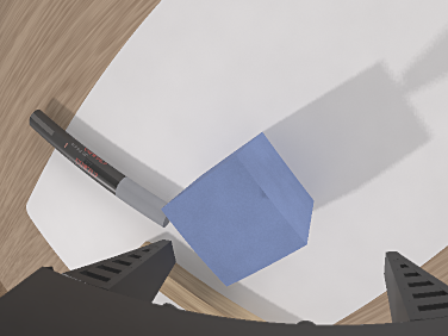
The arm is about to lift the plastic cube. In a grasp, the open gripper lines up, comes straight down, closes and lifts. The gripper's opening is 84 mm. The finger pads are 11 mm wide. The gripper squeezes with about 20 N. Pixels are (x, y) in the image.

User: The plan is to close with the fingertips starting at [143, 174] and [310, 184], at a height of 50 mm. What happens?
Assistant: It slips out as the fingers close.
